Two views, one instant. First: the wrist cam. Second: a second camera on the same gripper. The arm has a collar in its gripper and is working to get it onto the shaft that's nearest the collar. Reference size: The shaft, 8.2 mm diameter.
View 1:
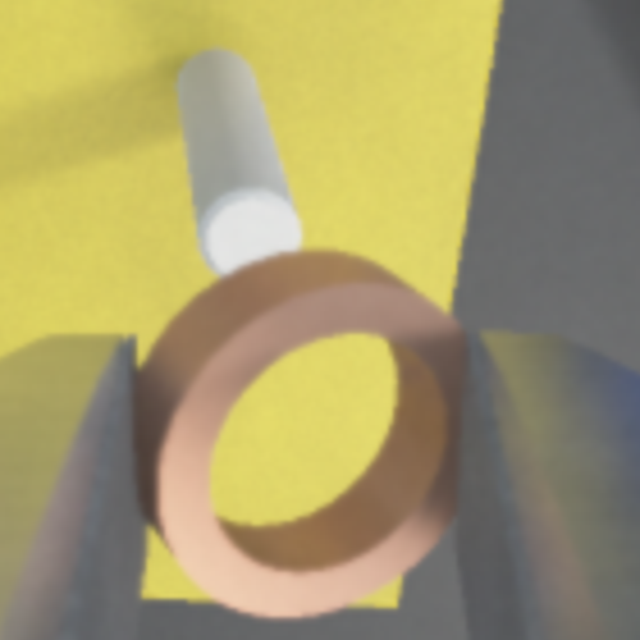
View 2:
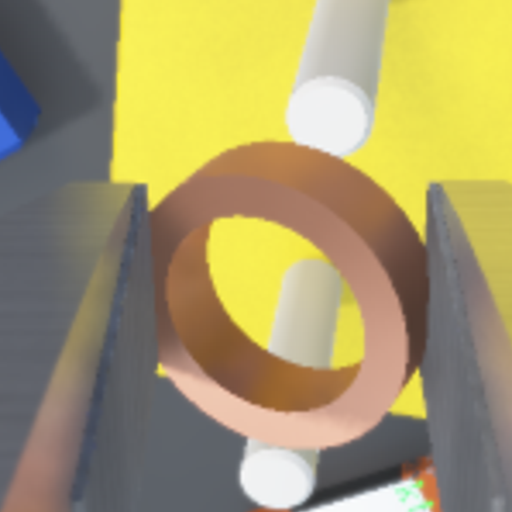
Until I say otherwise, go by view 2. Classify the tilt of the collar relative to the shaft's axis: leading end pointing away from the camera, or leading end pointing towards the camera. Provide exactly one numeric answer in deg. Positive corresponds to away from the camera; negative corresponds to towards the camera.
-4
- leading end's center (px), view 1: (286, 413)
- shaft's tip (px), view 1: (250, 240)
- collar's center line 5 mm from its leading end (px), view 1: (321, 448)
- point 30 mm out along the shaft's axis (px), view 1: (290, 419)
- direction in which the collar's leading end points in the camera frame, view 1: [-0.42, -0.44, 0.79]
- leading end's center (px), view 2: (300, 277)
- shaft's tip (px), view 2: (329, 121)
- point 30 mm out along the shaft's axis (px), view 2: (297, 281)
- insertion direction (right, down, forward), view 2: [0.12, -0.50, 0.86]
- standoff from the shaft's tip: 29.2 mm
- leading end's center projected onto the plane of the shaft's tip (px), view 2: (331, 121)
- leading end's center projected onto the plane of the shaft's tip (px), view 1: (248, 239)
